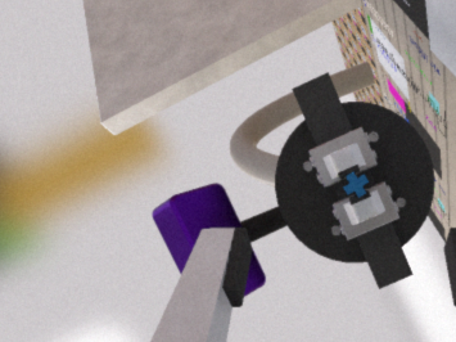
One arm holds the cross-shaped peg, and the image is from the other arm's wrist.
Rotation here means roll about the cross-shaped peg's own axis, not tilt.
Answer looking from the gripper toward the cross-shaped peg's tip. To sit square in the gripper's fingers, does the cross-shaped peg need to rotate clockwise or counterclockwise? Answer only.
Counterclockwise
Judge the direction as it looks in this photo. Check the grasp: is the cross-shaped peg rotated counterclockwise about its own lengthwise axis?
Yes
